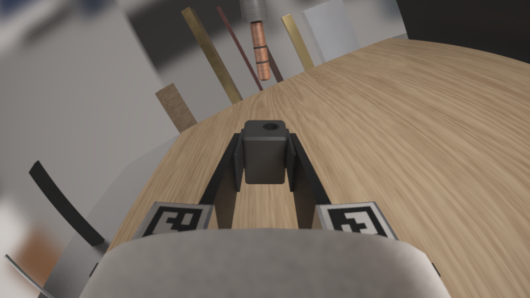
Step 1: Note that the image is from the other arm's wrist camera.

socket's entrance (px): [270, 126]
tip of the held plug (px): [264, 79]
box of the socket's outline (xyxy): [264, 123, 277, 129]
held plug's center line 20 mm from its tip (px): [259, 41]
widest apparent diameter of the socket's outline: 12 px
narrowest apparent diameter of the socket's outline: 6 px
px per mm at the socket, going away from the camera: 0.8
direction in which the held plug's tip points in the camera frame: [0.14, 0.85, 0.51]
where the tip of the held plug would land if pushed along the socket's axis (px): [264, 129]
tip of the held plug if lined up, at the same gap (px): [271, 78]
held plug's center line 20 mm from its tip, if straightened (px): [264, 40]

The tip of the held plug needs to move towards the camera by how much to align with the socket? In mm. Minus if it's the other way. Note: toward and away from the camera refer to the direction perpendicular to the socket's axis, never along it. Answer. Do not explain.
-3.3
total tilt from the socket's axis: 8°
